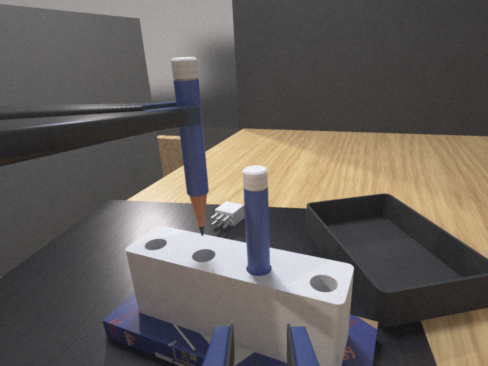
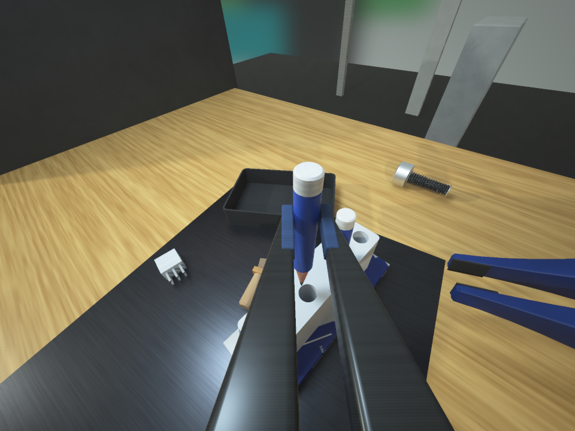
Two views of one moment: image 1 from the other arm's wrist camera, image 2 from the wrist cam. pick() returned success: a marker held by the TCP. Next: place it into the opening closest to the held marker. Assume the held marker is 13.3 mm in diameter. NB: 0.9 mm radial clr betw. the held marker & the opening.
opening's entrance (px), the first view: [203, 255]
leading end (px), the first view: [202, 235]
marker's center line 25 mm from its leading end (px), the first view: [198, 200]
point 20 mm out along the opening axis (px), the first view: [200, 227]
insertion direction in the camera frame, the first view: [0.05, 0.93, 0.38]
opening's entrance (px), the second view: [307, 292]
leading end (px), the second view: [301, 284]
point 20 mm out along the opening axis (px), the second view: [308, 281]
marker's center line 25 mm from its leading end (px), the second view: [302, 268]
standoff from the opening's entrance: 11.6 mm
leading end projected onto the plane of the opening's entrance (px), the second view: [301, 291]
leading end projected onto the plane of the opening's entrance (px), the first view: [204, 250]
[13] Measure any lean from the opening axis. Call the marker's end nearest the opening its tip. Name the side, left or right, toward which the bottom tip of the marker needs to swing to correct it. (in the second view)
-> right
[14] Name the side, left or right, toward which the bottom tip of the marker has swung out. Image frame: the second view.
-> left
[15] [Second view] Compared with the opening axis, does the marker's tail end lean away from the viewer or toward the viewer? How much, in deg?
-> 0.1° away
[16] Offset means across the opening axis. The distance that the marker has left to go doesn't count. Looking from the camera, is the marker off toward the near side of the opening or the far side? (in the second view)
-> Far side
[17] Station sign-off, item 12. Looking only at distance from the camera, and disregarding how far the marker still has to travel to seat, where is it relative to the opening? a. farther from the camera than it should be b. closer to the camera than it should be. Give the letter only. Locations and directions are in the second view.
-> a
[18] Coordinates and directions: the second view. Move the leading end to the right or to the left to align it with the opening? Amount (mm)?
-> 5.1 mm right
